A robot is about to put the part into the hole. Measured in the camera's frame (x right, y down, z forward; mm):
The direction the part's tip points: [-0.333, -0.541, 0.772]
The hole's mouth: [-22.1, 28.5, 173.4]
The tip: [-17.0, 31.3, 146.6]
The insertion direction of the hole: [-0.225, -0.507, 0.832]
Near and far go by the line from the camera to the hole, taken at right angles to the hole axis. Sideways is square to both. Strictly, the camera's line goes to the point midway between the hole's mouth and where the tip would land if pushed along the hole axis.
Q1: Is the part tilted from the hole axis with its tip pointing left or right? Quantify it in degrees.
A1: left, 6°

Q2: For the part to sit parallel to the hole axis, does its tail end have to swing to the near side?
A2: yes

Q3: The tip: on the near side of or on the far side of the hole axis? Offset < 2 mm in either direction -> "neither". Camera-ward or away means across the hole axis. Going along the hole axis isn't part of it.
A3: near side
